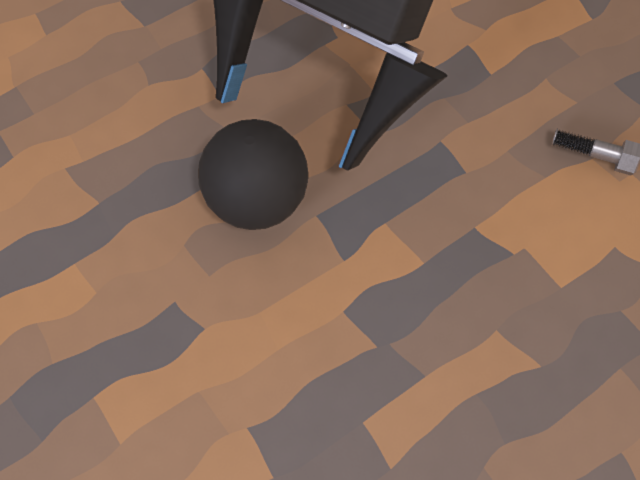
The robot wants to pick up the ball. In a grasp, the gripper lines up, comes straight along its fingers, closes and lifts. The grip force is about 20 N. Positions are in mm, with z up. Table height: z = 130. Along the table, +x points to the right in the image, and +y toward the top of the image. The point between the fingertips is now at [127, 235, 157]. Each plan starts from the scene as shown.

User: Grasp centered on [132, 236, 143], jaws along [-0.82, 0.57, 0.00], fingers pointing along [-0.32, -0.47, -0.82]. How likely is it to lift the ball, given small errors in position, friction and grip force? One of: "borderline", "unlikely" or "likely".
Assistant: unlikely

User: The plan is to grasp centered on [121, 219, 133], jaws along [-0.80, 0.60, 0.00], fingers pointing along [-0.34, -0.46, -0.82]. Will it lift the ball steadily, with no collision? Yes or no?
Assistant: No

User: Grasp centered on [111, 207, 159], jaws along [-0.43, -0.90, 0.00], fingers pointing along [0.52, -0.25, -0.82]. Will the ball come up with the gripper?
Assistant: Yes.

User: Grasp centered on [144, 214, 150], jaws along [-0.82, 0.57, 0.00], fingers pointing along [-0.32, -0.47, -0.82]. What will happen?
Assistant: A finger hits the ball on the way in.

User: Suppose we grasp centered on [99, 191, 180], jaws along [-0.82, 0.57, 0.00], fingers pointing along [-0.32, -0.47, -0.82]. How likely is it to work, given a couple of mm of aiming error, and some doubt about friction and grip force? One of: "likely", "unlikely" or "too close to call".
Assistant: unlikely

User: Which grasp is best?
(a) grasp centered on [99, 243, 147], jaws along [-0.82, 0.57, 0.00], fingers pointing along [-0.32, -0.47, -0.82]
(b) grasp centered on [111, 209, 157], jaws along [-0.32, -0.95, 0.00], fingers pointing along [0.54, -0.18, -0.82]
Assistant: (b)

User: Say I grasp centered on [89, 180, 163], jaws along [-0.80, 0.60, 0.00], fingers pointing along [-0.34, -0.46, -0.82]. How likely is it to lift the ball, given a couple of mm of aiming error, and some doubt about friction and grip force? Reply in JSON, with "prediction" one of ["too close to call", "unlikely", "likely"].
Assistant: {"prediction": "unlikely"}

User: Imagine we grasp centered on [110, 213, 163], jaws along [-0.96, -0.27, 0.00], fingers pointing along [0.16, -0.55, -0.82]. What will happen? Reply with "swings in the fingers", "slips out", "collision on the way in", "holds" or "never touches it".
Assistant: holds

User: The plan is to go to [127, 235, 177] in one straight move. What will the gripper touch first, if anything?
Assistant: Nothing

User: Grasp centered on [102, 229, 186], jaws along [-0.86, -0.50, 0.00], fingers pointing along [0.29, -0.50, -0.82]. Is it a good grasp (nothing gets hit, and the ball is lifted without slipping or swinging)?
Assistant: No

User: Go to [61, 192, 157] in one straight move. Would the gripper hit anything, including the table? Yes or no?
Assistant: Yes

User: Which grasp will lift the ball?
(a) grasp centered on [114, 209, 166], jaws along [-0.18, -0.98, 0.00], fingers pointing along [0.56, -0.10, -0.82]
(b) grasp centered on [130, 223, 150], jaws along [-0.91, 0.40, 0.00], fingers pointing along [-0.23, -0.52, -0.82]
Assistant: (a)
